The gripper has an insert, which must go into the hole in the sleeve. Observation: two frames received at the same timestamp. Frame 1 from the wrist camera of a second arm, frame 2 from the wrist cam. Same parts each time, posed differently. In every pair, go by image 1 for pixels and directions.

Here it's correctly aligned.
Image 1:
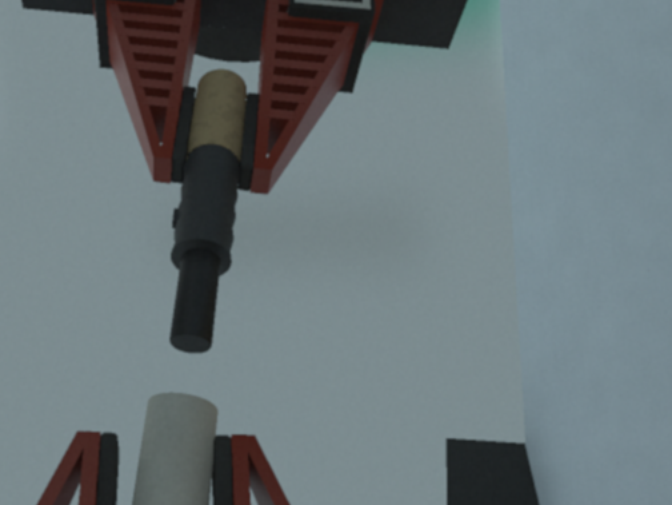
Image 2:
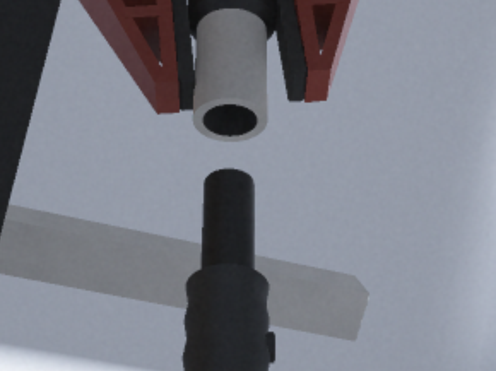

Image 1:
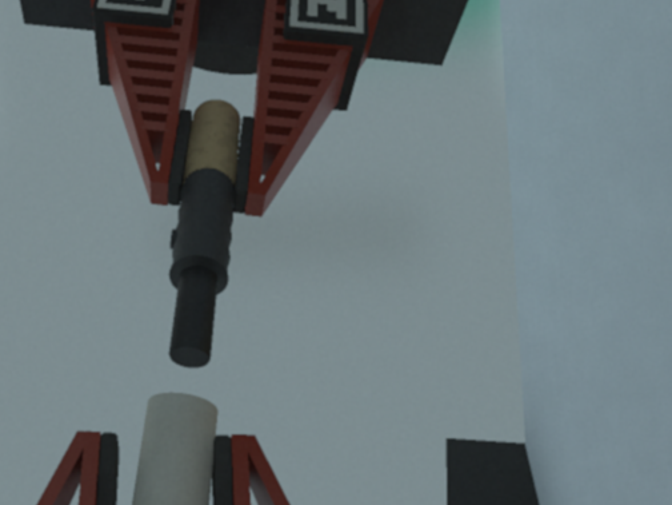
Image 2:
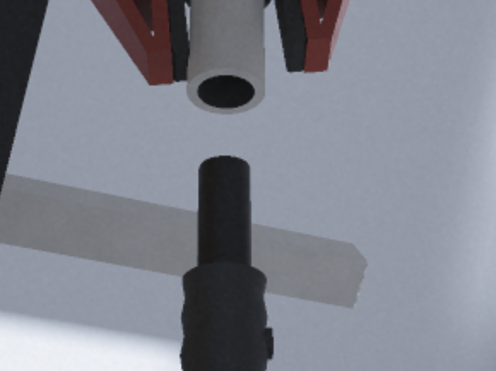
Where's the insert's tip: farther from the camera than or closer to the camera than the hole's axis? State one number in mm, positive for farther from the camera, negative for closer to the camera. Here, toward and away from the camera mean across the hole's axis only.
+3.6
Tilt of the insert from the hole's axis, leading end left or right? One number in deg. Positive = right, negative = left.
0
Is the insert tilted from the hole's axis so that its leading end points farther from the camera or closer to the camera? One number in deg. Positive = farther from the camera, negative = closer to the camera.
-5
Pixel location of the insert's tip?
(189, 357)
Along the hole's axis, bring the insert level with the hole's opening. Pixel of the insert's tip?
(182, 416)

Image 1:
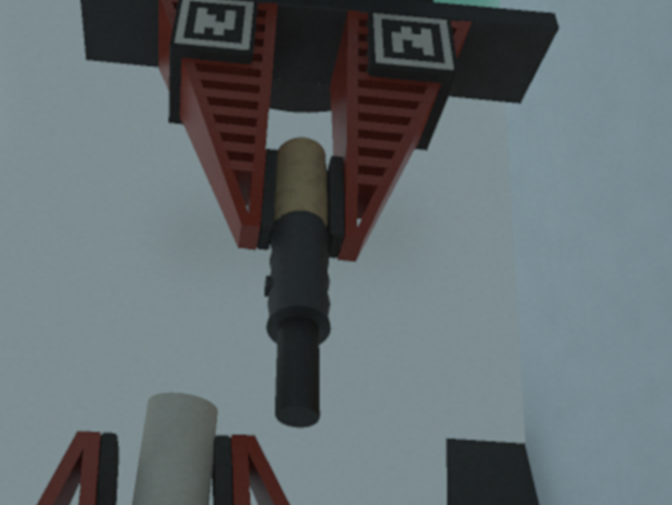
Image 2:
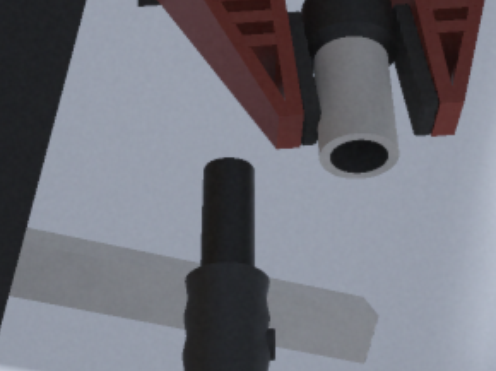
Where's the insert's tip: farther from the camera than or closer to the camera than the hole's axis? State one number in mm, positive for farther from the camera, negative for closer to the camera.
+2.2
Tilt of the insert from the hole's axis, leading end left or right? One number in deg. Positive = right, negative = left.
0
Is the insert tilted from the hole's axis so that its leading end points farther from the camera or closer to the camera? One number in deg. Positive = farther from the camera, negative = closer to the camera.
-7
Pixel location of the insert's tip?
(297, 417)
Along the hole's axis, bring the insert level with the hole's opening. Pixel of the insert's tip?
(296, 426)

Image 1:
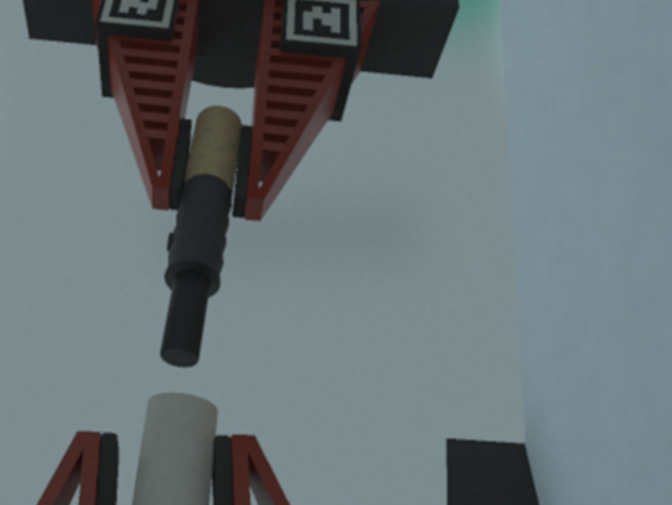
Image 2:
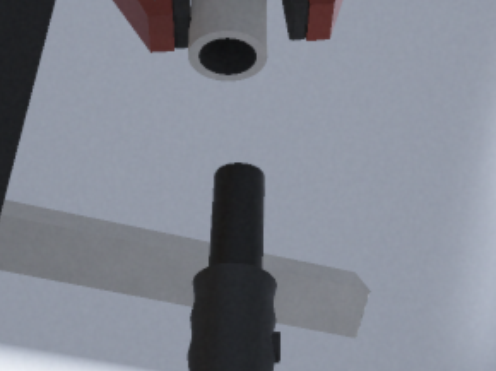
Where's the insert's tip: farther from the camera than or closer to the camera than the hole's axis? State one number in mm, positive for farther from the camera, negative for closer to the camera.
+10.1
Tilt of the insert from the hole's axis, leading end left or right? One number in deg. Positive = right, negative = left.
-2
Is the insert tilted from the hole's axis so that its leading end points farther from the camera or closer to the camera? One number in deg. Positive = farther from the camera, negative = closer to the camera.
-3
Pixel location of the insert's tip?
(179, 358)
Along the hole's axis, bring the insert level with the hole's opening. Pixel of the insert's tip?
(169, 429)

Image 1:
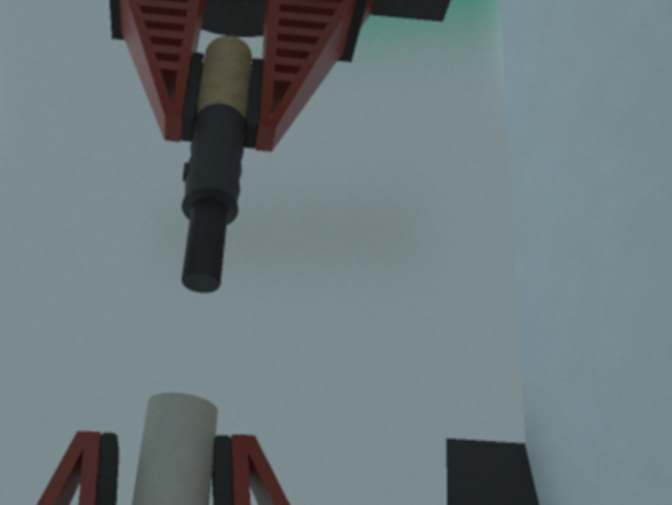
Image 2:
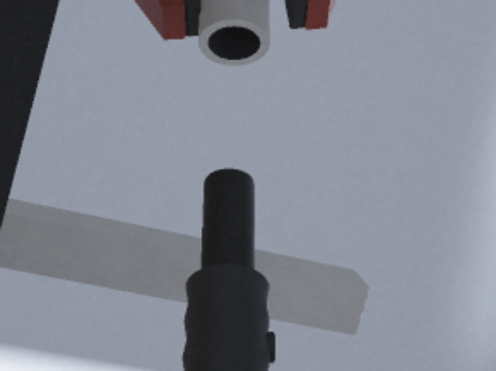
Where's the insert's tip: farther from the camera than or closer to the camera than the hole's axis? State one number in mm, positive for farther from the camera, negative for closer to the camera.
+2.3
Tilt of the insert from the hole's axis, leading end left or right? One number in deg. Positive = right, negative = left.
0
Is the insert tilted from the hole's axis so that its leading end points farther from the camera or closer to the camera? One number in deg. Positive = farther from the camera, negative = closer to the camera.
0
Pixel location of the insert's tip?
(200, 283)
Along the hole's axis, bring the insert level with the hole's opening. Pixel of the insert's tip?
(185, 413)

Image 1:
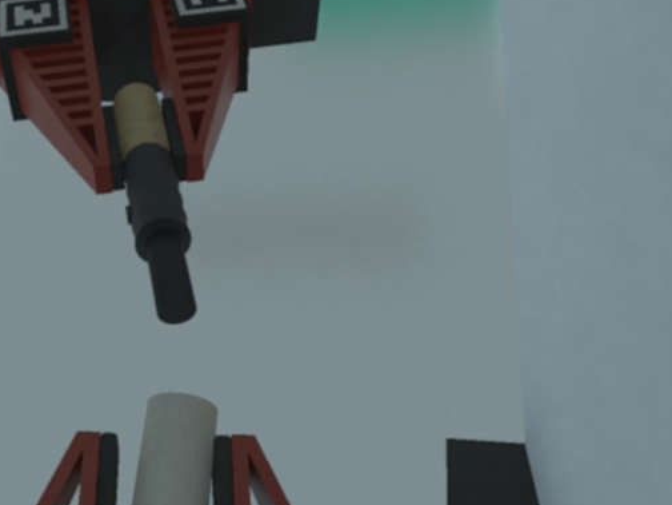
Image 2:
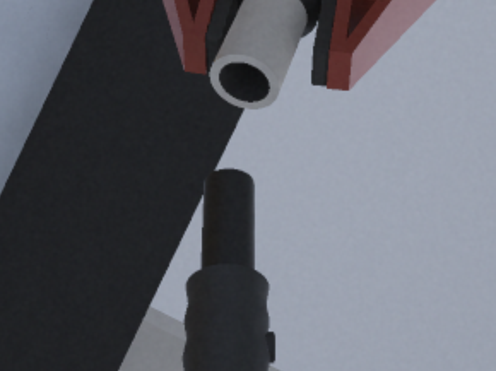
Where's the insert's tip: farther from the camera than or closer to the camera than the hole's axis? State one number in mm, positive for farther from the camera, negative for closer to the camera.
+2.7
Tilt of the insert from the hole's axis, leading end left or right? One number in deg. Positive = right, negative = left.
+16
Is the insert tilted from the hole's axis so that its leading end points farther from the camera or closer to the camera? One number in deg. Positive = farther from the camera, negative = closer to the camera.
-10
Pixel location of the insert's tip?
(177, 312)
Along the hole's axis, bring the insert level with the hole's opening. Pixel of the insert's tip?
(163, 411)
